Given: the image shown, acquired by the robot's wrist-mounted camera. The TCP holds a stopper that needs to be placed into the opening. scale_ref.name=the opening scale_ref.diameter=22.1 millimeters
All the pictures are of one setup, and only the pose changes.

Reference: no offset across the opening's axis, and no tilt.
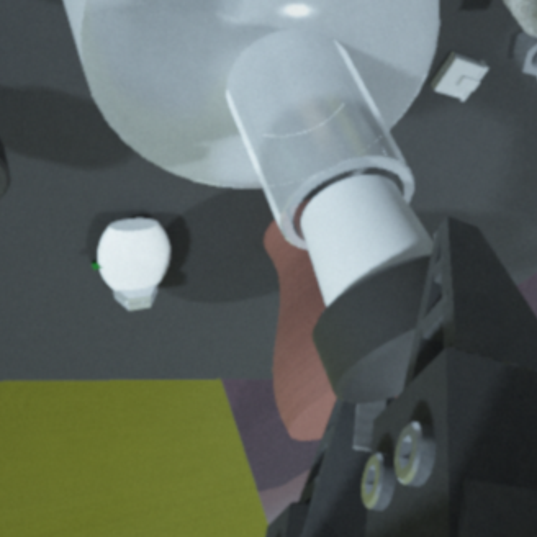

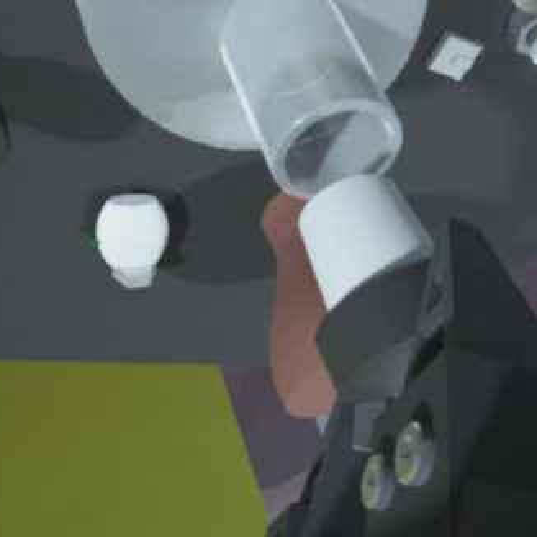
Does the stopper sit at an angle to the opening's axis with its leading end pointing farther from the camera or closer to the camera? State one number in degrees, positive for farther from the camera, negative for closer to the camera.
-2

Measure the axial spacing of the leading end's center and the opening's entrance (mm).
11.8 mm

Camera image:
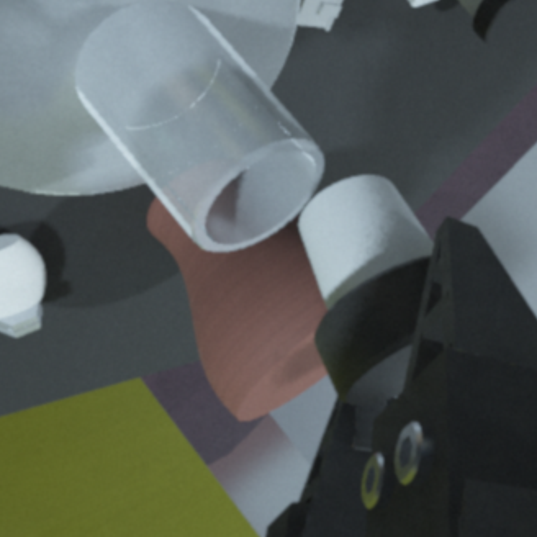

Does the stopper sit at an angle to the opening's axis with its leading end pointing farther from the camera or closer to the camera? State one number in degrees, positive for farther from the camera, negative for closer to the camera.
11

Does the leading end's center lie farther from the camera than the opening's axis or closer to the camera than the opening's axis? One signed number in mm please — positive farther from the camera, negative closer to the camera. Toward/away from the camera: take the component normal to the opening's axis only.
8.0

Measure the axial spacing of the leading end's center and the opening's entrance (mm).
8.2 mm

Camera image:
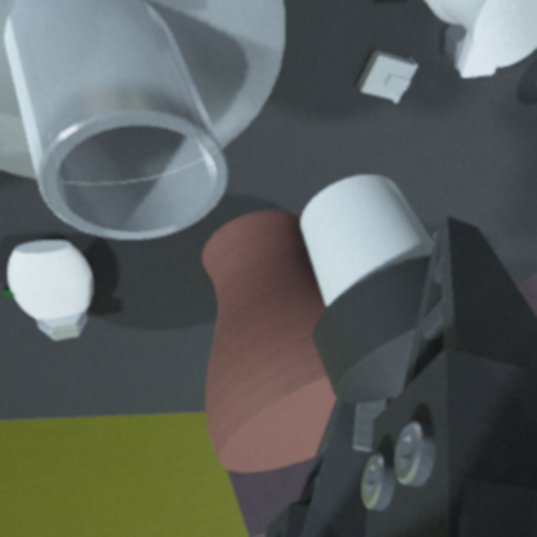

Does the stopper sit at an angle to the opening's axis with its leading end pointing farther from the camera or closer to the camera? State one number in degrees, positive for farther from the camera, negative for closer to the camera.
-4

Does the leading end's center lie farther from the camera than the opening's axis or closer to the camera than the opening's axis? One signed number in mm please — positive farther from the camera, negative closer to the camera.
14.7

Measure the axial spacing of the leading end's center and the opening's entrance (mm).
8.3 mm

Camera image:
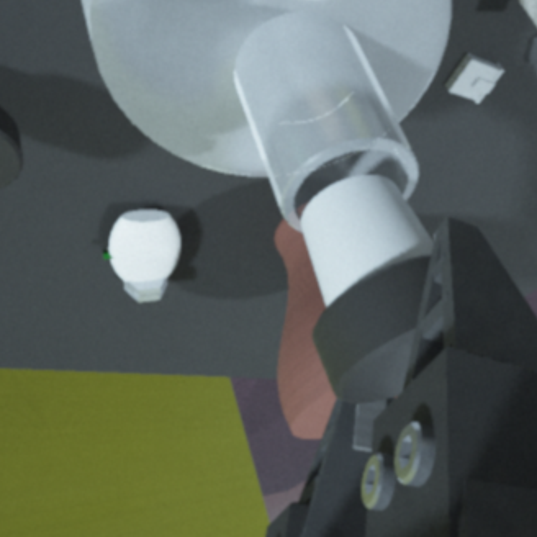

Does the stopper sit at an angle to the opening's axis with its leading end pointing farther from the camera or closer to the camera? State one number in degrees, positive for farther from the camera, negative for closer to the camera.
-1

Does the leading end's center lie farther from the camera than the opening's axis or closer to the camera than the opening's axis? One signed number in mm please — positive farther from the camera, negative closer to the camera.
2.1

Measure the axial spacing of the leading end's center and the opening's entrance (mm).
1.9 mm

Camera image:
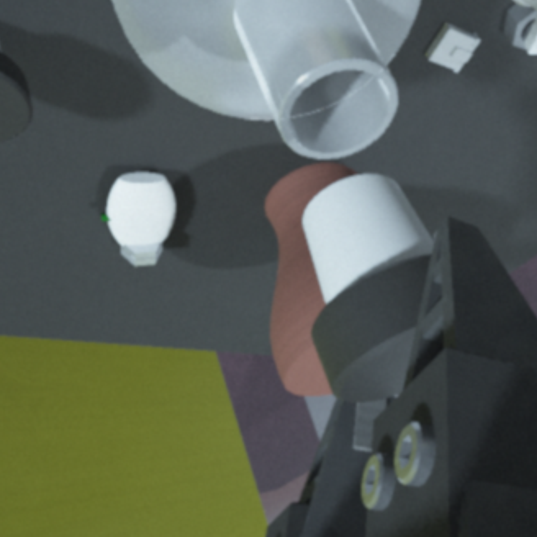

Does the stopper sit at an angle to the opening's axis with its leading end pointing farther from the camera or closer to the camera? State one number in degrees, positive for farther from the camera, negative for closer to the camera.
0

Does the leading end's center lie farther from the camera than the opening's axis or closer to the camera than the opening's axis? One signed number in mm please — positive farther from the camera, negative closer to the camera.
-4.2

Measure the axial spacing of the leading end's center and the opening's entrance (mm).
25.5 mm

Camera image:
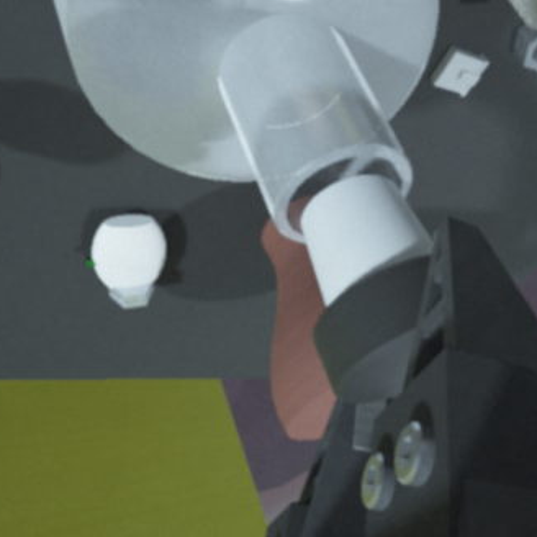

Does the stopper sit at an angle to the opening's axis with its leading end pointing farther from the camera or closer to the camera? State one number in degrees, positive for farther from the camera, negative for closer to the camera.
0

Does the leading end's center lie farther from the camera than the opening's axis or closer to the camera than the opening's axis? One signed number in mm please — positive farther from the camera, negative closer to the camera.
3.5

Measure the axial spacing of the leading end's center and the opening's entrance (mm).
0.1 mm
